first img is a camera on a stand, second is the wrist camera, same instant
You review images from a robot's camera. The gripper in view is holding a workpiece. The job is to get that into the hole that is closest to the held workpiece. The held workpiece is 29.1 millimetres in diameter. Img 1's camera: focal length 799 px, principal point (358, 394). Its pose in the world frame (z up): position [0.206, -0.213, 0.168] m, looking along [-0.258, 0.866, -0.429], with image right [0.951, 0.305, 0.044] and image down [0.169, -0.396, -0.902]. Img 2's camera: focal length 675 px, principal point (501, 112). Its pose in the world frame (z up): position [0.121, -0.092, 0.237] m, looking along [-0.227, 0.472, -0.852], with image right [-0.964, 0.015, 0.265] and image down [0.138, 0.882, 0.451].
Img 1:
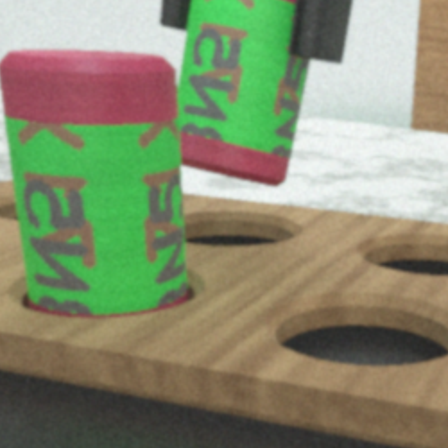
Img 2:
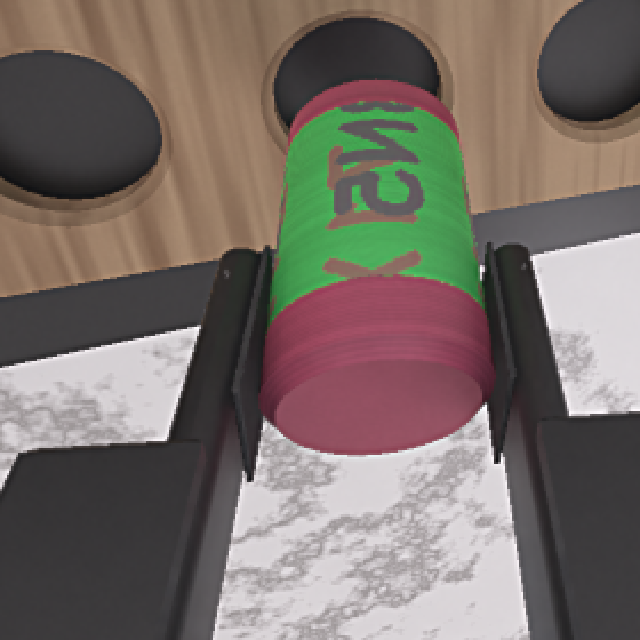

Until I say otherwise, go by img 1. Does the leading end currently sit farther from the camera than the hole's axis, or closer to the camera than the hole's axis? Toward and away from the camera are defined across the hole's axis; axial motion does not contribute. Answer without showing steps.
farther
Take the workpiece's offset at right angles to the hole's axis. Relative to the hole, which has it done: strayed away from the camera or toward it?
away
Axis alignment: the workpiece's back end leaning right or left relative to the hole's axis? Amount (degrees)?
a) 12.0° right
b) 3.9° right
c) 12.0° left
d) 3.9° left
a
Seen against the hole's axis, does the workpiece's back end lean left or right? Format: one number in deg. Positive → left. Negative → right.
-12.0
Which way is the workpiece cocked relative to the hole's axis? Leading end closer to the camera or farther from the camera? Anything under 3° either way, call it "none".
closer
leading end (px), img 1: (225, 175)
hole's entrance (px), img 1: (229, 227)
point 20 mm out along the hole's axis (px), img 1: (227, 143)
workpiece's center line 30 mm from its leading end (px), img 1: (249, 47)
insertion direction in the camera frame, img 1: [-0.04, 0.90, 0.43]
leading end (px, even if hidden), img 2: (375, 136)
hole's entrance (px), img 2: (361, 100)
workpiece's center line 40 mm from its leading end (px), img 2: (380, 344)
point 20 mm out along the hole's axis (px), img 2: (371, 153)
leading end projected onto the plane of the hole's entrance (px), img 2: (368, 105)
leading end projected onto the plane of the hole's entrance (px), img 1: (227, 225)
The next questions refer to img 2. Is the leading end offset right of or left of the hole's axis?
right
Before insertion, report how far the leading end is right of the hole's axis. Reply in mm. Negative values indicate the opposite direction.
1.2
